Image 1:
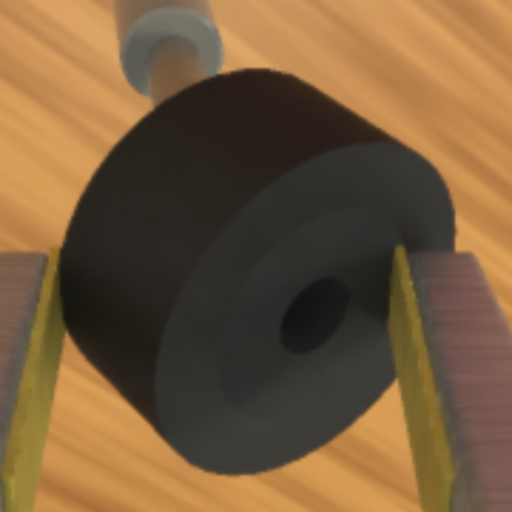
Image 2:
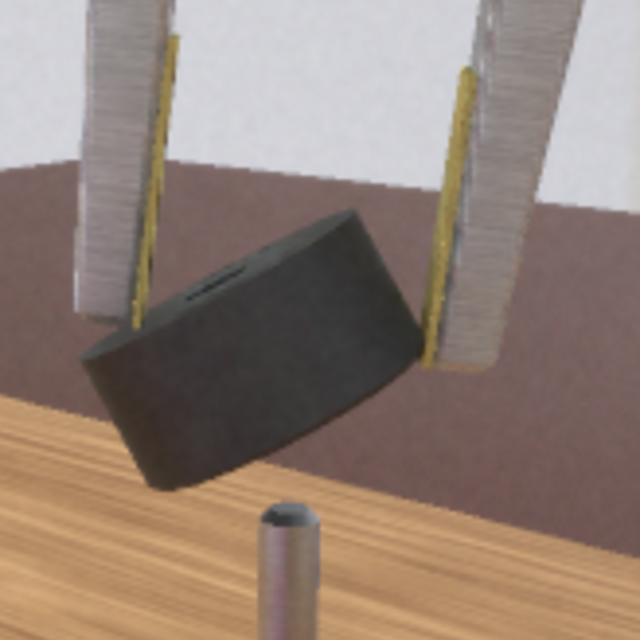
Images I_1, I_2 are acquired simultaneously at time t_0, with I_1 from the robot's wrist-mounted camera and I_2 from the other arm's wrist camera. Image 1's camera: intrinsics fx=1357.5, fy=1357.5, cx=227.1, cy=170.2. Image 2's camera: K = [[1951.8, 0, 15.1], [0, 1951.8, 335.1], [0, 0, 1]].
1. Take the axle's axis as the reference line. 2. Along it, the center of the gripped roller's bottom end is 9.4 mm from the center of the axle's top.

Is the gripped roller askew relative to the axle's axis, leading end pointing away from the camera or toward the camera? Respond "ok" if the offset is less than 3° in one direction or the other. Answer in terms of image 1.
Toward
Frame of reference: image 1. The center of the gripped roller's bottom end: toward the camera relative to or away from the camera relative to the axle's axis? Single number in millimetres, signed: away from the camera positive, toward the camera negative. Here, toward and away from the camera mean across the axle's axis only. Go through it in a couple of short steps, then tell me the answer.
Image 1: leading end at (206, 227), axle at (194, 155)
Image 2: leading end at (288, 417), axle at (289, 507)
Let g be the gap along the axis, d the offset away from image 1's camera, and s the offset to the right in image 1
s ≈ -0.3 mm
In image 1 it looks 7.1 mm out along the axis: 0.46 g + 0.89 d = 7.1
In image 2 it looks 9.9 mm out along the axis: 0.95 g + 0.29 d - 0.06 s = 9.9
Solving: g = 9.5 mm, d = 3.1 mm
=> +3.1
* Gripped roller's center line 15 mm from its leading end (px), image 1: (302, 305)
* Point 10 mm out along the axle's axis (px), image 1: (204, 202)
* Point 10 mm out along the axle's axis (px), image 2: (290, 419)
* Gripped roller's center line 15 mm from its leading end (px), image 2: (223, 298)
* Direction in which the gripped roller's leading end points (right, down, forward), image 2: [0.48, 0.87, 0.05]
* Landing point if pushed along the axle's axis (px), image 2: (287, 499)
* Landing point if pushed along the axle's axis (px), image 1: (196, 182)
